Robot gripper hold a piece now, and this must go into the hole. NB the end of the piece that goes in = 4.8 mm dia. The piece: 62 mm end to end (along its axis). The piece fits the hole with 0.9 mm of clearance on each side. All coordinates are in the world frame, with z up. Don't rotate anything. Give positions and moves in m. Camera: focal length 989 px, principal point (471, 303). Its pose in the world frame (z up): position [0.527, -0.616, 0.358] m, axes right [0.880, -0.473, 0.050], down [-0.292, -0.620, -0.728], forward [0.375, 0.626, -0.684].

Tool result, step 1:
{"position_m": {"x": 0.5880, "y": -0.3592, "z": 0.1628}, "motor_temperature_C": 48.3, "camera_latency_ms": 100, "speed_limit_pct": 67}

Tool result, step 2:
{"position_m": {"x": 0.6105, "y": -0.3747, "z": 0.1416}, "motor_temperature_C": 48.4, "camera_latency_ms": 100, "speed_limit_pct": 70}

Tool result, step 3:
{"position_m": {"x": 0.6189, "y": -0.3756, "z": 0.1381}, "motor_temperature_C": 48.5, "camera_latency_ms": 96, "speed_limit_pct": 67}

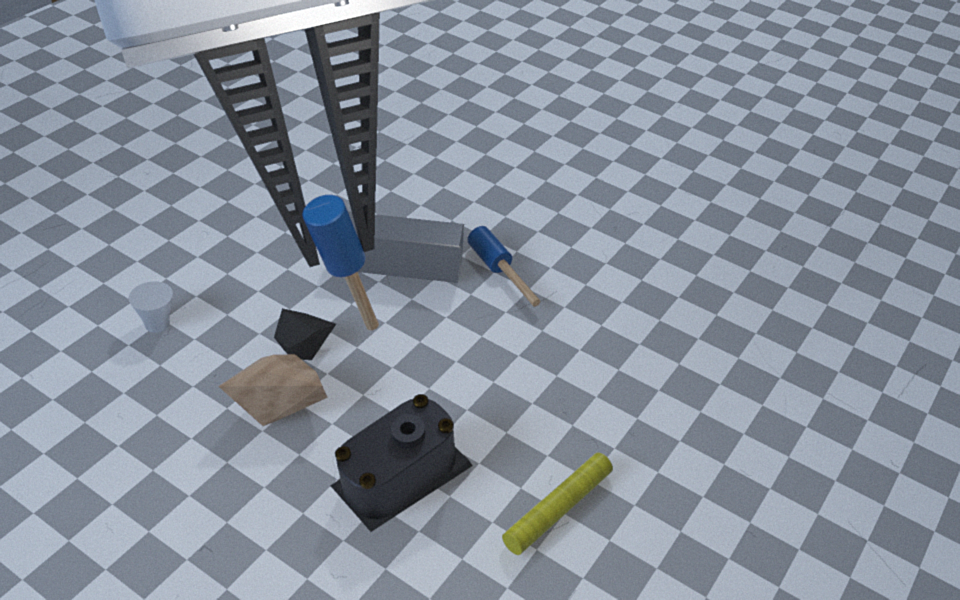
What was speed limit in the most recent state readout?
67%

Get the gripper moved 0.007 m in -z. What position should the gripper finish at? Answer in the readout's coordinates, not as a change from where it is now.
{"x": 0.6189, "y": -0.3756, "z": 0.1311}

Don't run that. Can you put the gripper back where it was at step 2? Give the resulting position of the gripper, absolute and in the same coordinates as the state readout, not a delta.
{"x": 0.6105, "y": -0.3747, "z": 0.1416}

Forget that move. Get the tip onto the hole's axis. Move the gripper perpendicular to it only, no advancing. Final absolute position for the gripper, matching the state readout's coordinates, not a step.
{"x": 0.6265, "y": -0.3772, "z": 0.1389}
